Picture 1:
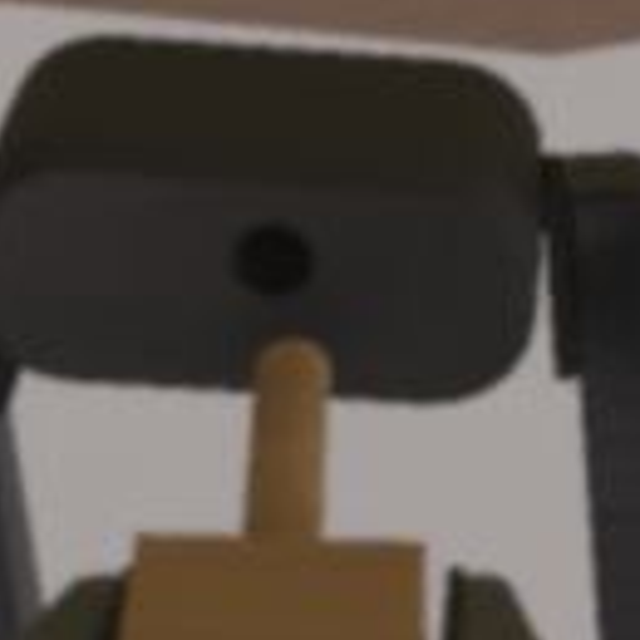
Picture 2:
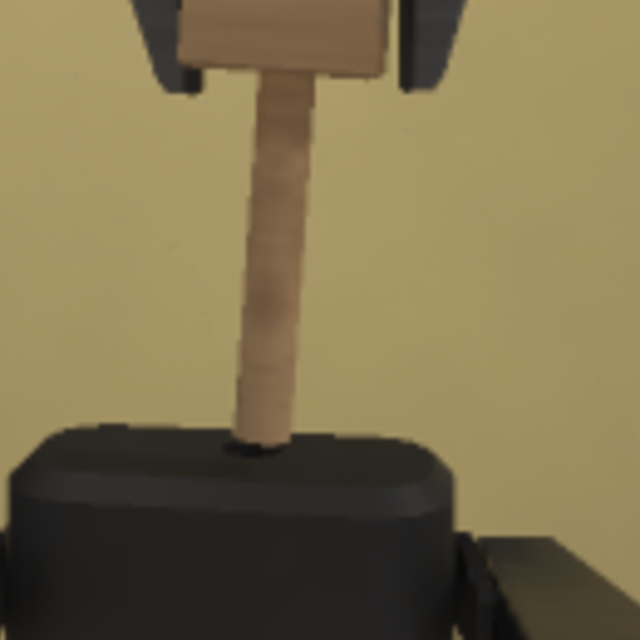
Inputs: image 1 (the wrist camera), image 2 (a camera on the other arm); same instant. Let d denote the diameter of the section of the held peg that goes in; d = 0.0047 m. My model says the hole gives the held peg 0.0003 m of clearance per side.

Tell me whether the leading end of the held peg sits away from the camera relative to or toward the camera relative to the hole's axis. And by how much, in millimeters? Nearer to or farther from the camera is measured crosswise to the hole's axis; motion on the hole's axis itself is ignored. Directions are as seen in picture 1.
away, 6 mm
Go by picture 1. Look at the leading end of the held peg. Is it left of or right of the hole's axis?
right
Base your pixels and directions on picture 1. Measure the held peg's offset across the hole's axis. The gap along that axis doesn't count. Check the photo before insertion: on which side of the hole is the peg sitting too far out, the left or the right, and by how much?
The right, 3 mm
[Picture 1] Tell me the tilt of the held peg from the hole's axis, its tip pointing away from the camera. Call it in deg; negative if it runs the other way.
1
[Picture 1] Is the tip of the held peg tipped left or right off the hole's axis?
left
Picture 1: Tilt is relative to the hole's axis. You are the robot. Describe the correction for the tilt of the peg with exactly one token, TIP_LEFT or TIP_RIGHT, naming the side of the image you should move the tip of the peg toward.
TIP_RIGHT
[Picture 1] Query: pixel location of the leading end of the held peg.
(292, 370)
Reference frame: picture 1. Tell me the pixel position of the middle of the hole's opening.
(272, 260)
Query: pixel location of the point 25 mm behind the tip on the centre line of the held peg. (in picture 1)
(278, 603)
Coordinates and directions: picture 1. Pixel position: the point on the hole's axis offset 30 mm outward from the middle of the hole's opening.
(216, 529)
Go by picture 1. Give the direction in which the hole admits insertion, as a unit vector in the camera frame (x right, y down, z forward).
[-0.02, -0.35, 0.94]
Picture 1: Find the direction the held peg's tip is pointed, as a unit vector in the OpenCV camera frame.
[-0.08, -0.35, 0.93]
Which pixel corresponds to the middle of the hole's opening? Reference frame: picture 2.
(252, 448)
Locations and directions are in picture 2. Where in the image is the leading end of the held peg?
(262, 436)
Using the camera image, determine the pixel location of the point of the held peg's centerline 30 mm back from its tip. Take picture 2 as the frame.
(287, 64)
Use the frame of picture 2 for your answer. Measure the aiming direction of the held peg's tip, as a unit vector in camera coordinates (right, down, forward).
[-0.07, 1.00, -0.01]
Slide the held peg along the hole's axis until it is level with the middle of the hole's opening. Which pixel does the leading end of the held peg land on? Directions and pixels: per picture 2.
(262, 471)
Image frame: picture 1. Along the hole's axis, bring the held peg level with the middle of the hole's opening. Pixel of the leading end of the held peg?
(296, 348)
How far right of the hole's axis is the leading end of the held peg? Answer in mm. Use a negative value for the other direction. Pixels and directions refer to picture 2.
1
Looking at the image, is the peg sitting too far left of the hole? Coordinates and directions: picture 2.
No
